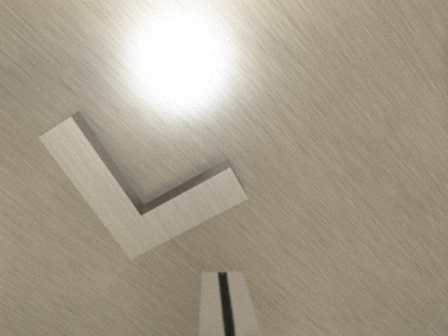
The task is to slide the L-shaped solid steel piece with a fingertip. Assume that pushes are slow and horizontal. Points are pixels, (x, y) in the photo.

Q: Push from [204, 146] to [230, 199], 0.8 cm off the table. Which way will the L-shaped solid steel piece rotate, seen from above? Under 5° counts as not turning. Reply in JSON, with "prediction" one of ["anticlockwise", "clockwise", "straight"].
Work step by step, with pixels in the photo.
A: In the photo, it goes mostly down.
The center of mass is at [141, 193].
The push's line passes right of the center of mass.
Pushing down, right of the center of mass, turns it clockwise.
Answer: {"prediction": "clockwise"}
